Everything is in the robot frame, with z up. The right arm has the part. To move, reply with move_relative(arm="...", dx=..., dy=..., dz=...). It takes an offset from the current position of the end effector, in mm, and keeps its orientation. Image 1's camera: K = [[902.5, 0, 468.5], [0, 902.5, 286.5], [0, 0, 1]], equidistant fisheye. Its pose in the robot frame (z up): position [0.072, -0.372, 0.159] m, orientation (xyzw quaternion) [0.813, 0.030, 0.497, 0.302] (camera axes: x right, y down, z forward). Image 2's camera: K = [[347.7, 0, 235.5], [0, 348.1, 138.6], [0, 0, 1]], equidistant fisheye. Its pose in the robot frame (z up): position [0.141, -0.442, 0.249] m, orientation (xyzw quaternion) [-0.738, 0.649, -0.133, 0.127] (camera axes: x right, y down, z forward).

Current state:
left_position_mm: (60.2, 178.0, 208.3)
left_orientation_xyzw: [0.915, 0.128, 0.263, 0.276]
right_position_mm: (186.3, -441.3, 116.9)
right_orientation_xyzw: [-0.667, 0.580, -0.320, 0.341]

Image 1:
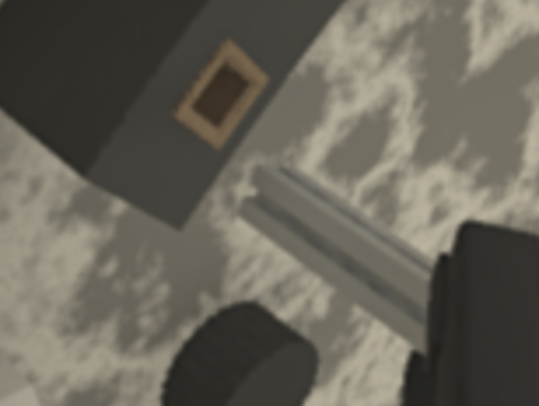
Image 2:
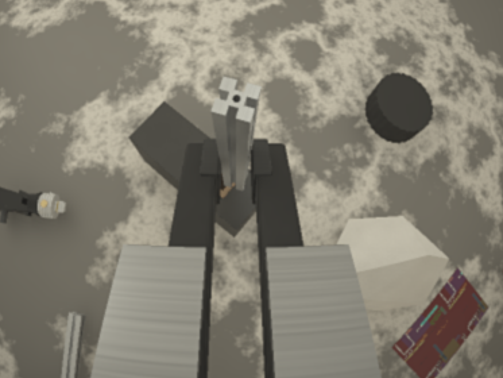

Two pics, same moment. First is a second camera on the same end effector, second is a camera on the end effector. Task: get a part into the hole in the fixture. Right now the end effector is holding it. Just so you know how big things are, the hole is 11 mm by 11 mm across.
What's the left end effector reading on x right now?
60.2
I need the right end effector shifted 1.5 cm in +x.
move_relative(arm="right", dx=15.0, dy=0.0, dz=0.0)
